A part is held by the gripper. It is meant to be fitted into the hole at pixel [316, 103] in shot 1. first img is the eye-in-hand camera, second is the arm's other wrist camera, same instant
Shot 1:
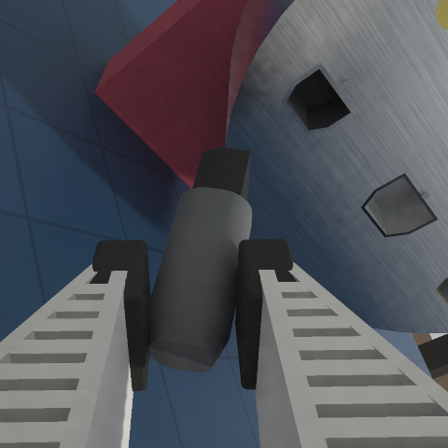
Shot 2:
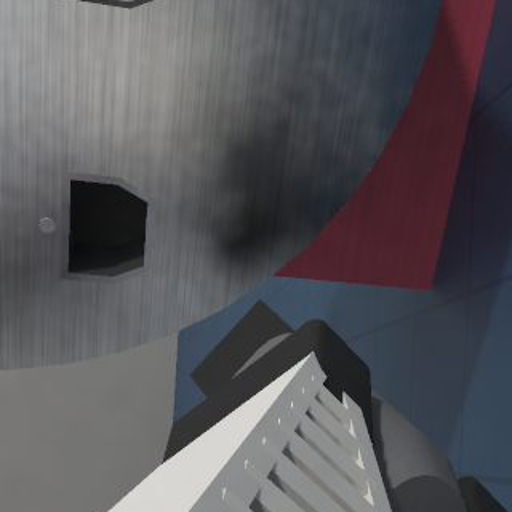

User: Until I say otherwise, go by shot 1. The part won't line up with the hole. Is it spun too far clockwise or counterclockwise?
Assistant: It's spun 40° too far clockwise.

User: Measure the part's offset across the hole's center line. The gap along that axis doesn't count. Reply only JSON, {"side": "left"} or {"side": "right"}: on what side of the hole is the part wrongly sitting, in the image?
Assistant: {"side": "left"}

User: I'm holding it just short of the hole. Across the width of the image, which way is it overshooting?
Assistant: To the left.

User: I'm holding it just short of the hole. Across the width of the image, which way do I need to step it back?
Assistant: To the right.

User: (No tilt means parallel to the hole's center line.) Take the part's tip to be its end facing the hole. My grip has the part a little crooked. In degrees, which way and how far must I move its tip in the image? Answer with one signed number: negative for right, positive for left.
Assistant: 10°

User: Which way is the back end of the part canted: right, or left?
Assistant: It's canted left.

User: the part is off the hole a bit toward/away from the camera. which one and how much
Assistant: away, 3 mm

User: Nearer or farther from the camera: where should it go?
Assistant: nearer

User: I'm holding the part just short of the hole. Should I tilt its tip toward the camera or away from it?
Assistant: Away from the camera.

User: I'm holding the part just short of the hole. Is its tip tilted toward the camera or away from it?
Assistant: Toward the camera.
